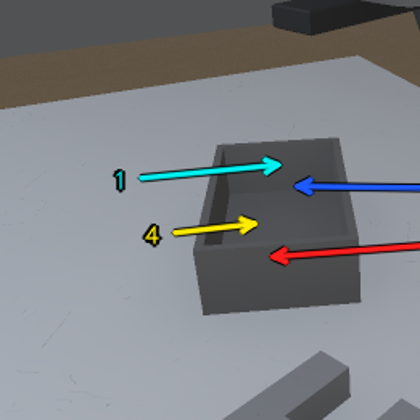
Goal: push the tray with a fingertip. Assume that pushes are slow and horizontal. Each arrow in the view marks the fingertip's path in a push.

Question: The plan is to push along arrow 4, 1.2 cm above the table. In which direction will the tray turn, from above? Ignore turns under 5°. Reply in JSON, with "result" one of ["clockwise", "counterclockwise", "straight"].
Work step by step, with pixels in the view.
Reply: The push goes from (175, 232) to (254, 223).
In the view, it goes mostly right.
The center of mass is at (281, 221).
The push's line passes through the center of mass.
Pushing right, through the center of mass, slides it with almost no turn.
Answer: {"result": "straight"}
